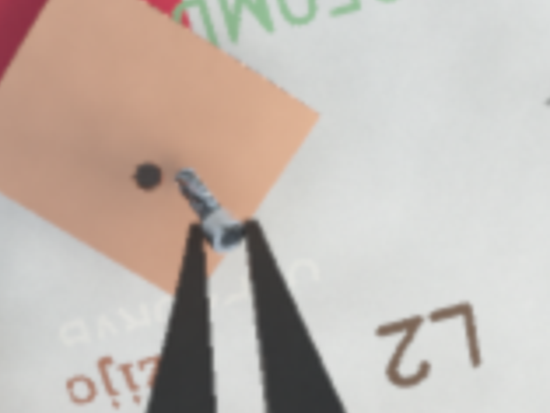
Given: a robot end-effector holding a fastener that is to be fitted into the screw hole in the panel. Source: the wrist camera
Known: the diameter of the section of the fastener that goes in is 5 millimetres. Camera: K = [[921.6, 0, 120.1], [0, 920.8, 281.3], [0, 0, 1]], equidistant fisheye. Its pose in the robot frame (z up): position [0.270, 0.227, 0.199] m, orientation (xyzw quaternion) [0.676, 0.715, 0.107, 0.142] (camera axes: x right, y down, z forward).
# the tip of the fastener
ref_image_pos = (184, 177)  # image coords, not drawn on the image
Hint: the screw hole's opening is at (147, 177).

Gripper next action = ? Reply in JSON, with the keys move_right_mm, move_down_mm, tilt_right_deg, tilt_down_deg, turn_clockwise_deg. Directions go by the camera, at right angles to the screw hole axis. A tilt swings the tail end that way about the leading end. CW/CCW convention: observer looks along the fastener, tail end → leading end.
{"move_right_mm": -7.6, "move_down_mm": 0.8, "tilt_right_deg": -24, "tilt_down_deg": -21, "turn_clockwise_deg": 0}

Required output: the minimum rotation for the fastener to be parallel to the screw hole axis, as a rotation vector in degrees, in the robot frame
[26, -21, 0]

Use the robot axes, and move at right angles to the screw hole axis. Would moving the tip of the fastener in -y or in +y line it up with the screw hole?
-y

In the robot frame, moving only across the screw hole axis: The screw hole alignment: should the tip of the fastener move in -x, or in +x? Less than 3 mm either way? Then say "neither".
neither

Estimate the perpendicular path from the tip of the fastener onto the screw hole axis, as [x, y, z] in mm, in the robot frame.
[1.1, -7.5, 0.0]

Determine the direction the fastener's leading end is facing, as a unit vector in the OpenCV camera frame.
[-0.36, -0.64, 0.68]

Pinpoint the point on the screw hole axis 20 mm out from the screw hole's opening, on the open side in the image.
(144, 202)

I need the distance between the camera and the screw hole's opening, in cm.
19.2 cm

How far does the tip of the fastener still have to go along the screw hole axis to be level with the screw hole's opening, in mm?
Unclear from nearly end-on: about 0 to 19 mm. A look from the side would settle it.

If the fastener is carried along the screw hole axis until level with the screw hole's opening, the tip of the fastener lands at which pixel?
(184, 174)

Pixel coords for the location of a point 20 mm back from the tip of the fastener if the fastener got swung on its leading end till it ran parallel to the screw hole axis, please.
(184, 202)
